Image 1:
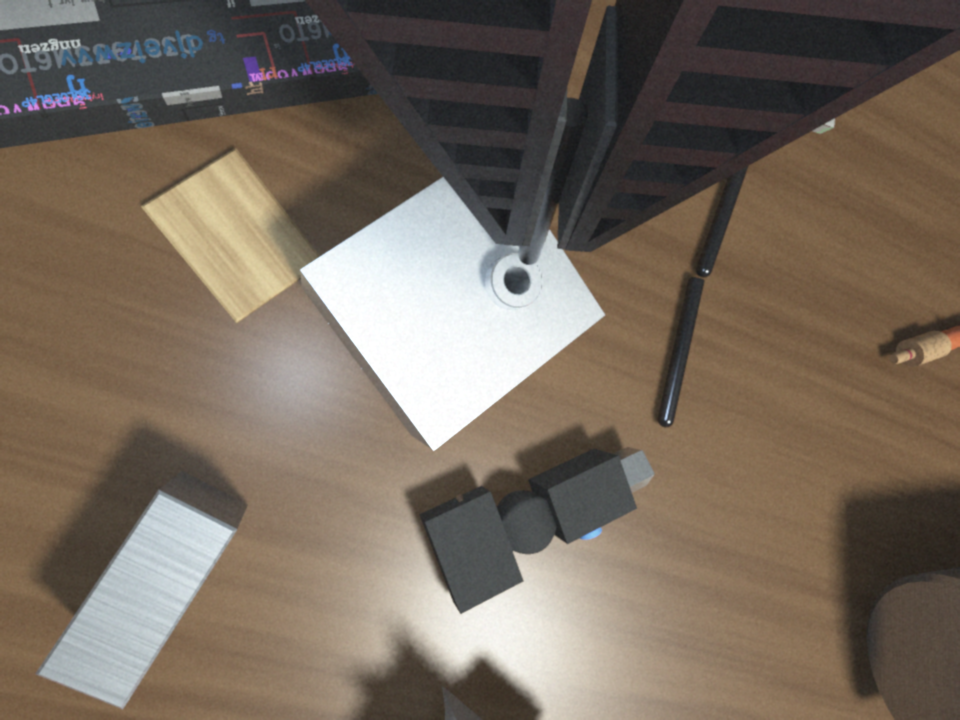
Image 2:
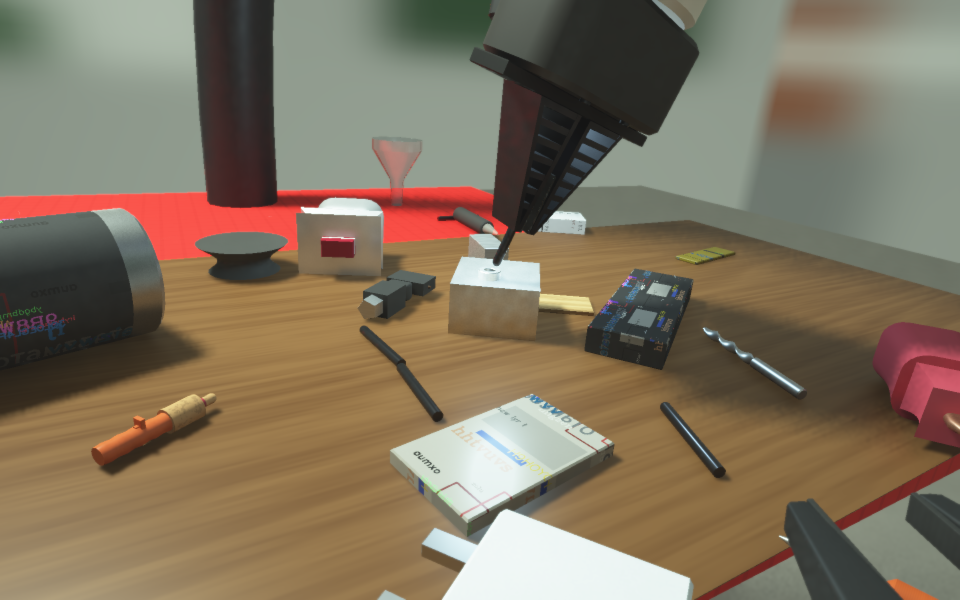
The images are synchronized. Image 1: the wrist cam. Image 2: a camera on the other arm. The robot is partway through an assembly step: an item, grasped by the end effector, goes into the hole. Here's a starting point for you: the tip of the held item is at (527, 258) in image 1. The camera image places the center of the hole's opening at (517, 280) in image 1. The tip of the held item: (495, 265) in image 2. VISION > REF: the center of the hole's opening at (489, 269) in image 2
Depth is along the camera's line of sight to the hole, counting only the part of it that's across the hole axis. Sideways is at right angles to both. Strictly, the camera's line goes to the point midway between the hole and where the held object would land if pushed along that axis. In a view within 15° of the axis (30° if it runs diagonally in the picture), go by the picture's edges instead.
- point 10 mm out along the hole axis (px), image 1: (535, 273)
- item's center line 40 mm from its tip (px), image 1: (564, 134)
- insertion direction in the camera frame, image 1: [-0.28, 0.02, 0.96]
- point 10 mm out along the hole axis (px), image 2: (491, 251)
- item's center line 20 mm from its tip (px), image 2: (511, 231)
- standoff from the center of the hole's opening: 3 mm
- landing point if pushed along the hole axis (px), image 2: (494, 272)
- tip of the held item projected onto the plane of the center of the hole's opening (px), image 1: (522, 261)

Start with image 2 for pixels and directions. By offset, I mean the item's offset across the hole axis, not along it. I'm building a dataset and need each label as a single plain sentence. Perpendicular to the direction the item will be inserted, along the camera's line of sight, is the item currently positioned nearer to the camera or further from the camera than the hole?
It is positioned nearer to the camera.

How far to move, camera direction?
3 mm away from the camera.

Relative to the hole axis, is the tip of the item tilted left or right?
left

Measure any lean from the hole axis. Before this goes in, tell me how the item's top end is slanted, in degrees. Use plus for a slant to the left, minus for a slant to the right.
-20°
